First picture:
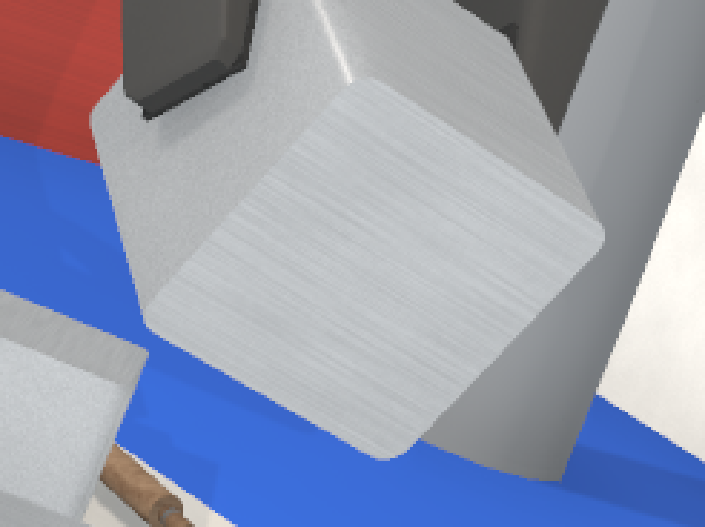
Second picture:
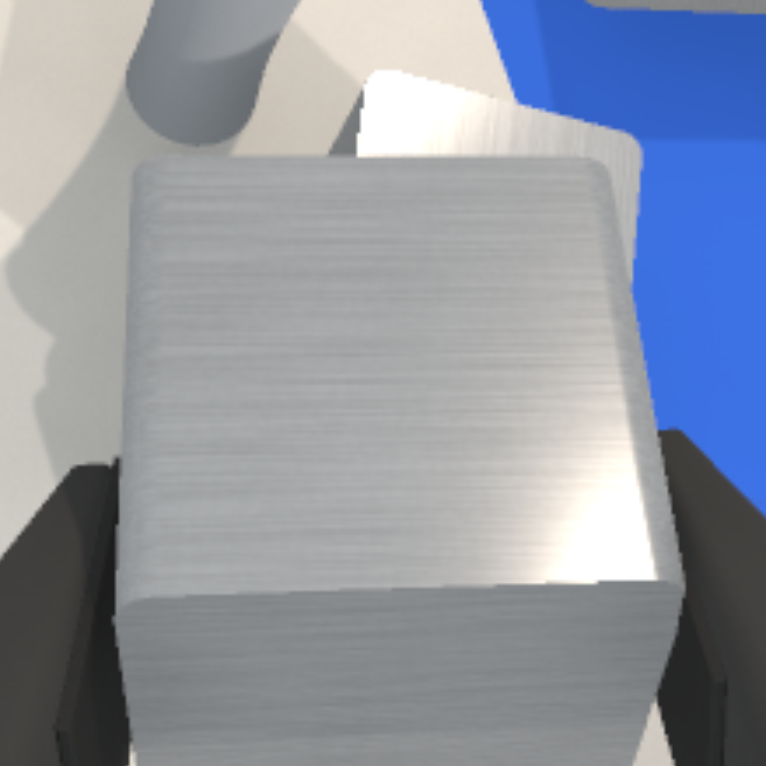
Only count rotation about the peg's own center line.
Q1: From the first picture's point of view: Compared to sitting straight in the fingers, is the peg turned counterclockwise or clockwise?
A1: Counterclockwise
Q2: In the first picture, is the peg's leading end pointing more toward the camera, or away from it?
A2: Toward
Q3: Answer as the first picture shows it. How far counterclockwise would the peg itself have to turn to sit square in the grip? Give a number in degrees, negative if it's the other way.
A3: -4
